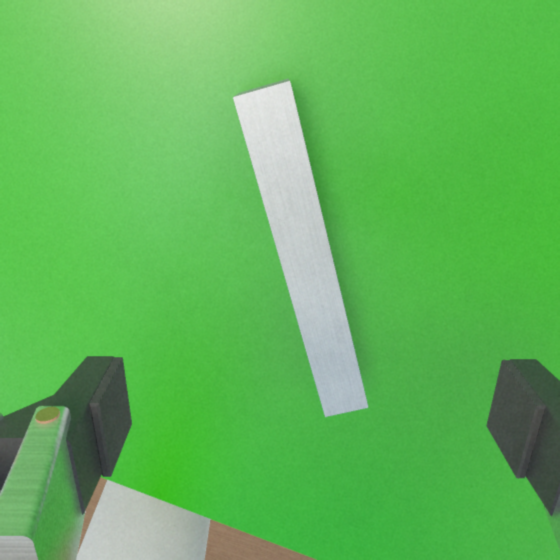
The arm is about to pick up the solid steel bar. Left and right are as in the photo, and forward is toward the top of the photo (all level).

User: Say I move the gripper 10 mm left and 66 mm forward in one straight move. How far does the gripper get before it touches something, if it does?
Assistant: All the way

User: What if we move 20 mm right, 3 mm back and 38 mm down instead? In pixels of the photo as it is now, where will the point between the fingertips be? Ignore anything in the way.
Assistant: (361, 328)

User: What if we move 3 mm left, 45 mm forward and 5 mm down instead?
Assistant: (301, 221)

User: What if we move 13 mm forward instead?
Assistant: (312, 348)

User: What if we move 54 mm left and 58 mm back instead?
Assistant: (133, 545)

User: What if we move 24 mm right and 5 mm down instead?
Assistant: (399, 381)

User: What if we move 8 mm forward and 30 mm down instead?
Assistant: (305, 310)

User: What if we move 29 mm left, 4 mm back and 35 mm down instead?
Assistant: (217, 337)

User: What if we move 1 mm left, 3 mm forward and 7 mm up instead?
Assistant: (309, 399)
